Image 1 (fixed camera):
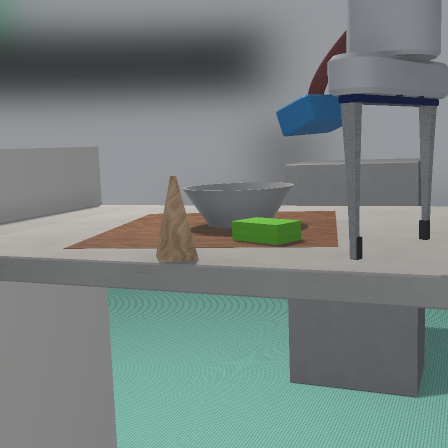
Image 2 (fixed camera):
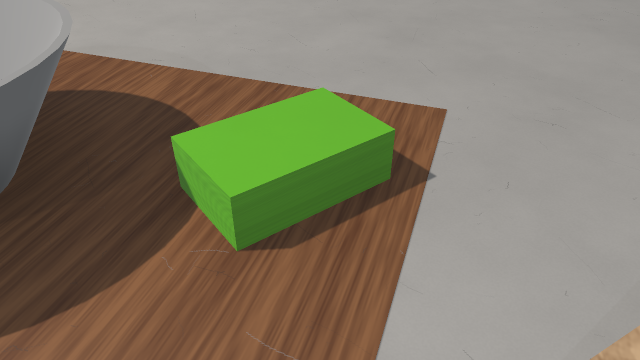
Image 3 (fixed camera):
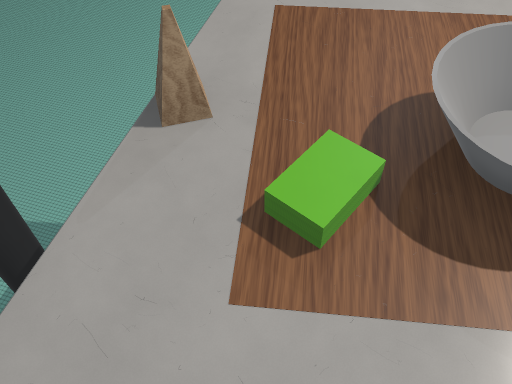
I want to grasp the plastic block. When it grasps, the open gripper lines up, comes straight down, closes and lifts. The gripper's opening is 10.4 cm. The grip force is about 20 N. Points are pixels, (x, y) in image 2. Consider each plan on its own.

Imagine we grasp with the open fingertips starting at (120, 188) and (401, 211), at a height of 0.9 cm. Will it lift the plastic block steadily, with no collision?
No

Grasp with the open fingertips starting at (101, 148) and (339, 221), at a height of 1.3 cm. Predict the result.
A finger hits the bowl on the way in.

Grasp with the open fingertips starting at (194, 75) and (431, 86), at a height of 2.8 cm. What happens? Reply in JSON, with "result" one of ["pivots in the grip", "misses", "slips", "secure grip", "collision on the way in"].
{"result": "misses"}

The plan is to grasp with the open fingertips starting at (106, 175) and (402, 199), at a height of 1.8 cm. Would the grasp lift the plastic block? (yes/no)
no

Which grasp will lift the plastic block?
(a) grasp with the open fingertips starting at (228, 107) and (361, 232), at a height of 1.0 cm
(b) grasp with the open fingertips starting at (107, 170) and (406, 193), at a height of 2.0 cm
(a)

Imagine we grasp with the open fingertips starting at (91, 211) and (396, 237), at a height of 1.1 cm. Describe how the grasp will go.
It slips out as the fingers close.

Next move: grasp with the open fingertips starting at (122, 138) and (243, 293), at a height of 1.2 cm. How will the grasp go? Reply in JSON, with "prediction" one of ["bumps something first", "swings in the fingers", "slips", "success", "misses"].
{"prediction": "misses"}
